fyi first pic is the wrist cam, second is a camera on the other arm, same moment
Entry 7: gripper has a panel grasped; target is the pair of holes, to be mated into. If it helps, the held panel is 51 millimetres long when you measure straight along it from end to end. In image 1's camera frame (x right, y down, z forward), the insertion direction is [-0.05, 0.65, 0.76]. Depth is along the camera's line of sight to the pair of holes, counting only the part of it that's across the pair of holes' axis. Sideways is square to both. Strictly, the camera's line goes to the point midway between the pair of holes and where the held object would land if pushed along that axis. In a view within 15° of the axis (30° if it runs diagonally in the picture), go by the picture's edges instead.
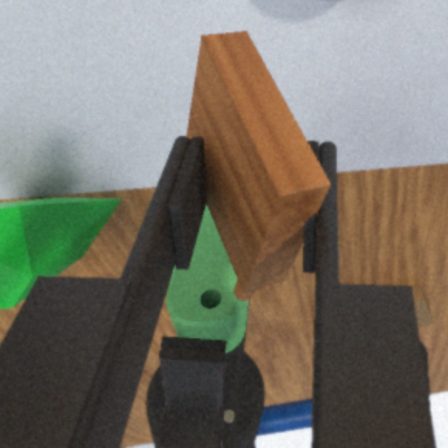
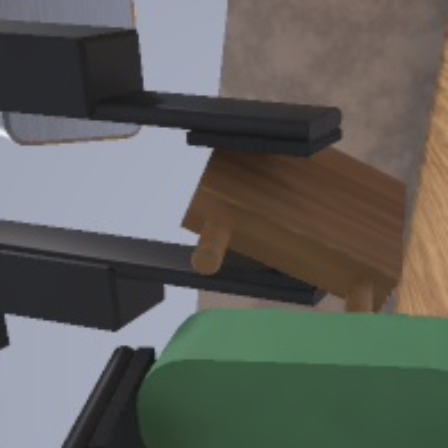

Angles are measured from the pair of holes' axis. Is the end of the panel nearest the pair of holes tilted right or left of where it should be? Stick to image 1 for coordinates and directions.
left
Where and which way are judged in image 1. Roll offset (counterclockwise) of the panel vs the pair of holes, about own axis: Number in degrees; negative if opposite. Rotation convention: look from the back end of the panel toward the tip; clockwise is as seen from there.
27
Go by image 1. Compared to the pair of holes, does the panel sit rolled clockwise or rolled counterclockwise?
counterclockwise
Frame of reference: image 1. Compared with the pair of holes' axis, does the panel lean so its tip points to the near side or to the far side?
far side
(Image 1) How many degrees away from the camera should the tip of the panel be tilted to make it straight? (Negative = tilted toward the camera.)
-4°
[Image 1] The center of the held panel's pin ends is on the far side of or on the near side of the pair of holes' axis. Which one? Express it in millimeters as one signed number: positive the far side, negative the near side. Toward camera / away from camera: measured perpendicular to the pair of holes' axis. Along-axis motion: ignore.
-6.5
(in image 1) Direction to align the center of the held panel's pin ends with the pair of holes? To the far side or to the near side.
far side
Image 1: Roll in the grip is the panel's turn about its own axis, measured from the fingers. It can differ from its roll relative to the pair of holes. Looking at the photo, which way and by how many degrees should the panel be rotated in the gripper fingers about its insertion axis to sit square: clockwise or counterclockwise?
clockwise, 27°
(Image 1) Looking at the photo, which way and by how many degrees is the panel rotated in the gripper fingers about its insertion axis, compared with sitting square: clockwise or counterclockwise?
counterclockwise, 27°
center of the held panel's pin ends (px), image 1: [223, 243]
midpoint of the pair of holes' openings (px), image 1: [217, 252]
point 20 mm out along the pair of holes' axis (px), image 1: [209, 208]
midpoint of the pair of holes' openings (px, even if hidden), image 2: [306, 352]
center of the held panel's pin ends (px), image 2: [282, 298]
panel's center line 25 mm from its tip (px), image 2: [299, 222]
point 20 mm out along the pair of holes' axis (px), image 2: [321, 304]
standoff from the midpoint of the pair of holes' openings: 13.6 mm
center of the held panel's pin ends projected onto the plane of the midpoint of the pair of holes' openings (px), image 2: [268, 330]
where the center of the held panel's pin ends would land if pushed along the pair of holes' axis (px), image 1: [228, 271]
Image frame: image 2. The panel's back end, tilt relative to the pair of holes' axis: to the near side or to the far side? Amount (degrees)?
13° to the near side
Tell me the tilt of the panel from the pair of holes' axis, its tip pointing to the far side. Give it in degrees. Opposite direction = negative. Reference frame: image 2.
13
